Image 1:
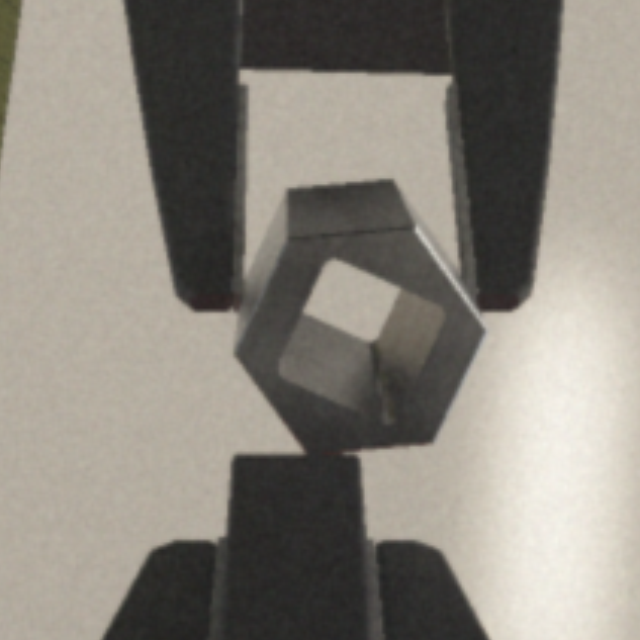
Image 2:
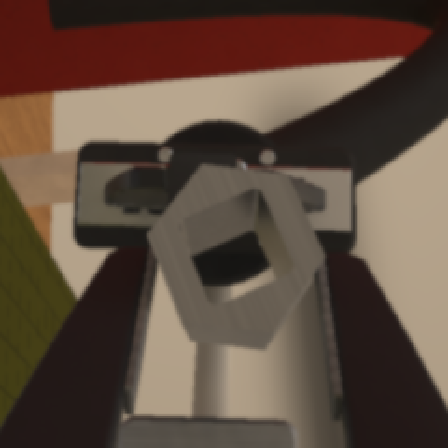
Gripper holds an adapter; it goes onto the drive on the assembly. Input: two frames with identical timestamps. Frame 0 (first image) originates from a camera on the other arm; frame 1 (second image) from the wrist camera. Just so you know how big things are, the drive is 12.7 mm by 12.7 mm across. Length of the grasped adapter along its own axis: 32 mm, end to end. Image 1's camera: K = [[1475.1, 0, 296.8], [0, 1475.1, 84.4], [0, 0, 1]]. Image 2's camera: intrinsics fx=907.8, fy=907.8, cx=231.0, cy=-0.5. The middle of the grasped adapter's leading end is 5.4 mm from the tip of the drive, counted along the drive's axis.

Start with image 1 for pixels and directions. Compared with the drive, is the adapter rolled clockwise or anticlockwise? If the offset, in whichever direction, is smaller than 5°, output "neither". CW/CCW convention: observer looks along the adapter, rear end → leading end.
Anticlockwise

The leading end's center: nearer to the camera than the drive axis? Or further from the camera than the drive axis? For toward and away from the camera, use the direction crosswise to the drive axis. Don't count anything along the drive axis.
Nearer

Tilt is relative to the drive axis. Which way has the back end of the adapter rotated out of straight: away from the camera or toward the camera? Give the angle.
Away from the camera, 11°

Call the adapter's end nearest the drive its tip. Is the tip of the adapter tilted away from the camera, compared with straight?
No

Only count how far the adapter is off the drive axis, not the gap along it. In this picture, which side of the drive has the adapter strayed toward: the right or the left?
It has strayed toward the right.

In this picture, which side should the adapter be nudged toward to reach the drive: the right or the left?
It should be nudged toward the left.
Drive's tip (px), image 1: [296, 510]
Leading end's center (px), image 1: [361, 342]
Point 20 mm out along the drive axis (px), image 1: [296, 410]
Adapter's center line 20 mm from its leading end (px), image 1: [352, 296]
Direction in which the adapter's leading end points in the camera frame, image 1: [0.01, 0.08, -1.00]
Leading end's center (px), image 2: [235, 278]
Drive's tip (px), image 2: [202, 188]
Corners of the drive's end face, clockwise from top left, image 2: [169, 152], [237, 154], [235, 224], [166, 222]
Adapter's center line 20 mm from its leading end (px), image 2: [235, 259]
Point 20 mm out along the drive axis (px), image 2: [198, 183]
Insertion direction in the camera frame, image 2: [0.00, 0.24, 0.97]
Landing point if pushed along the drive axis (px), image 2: [235, 276]
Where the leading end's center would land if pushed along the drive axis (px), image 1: [363, 367]
